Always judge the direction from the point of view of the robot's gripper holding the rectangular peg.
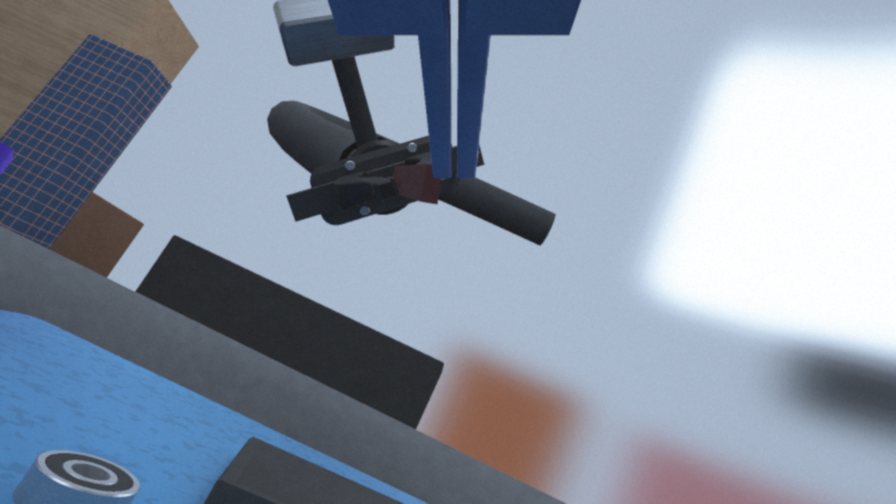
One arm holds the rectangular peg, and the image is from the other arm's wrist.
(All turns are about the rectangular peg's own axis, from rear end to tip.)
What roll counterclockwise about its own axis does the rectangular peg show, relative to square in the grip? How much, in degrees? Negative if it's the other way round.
26
